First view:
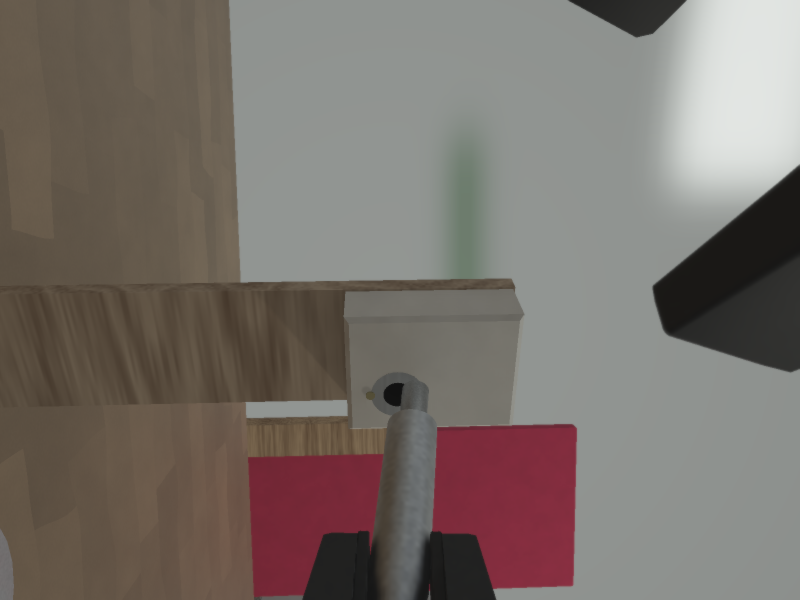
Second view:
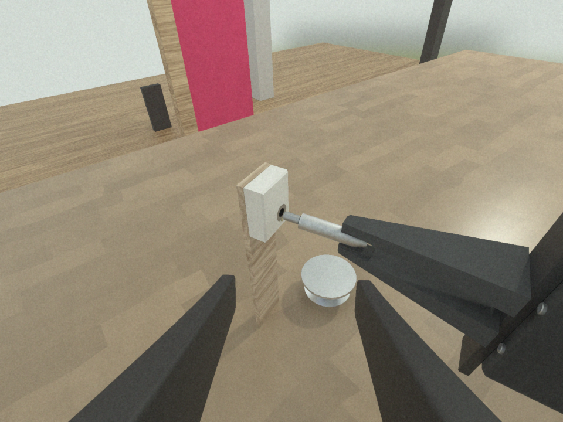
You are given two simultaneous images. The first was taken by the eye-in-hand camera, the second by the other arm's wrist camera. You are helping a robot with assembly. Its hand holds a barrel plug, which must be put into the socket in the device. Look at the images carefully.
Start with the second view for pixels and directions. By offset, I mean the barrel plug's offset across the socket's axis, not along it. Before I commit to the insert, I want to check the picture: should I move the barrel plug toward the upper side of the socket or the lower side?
Move it toward the upper side in the picture.
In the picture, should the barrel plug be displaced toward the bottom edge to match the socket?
No
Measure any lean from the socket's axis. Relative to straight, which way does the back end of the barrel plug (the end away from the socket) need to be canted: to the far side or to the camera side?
Camera side
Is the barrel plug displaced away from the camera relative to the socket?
No
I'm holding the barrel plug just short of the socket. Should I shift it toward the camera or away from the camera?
I should shift it away from the camera.
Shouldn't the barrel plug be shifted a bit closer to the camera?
No
